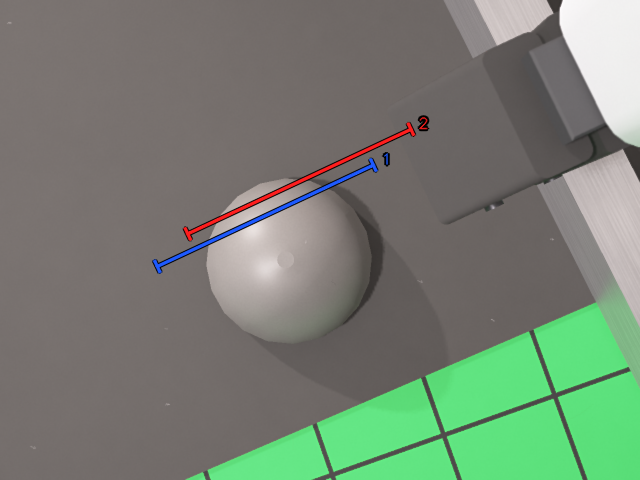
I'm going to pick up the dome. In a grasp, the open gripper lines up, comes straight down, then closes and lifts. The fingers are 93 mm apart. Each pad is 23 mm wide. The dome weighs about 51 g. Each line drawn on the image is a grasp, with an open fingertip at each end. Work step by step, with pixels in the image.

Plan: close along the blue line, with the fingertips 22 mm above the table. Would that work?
Open fingertips: [157, 266] and [373, 165]
Way in: clear.
The fingers overlap it by 11 mm from their tips.
They meet a corner or a slope.
That's too steep for friction to hold.
Answer: No.
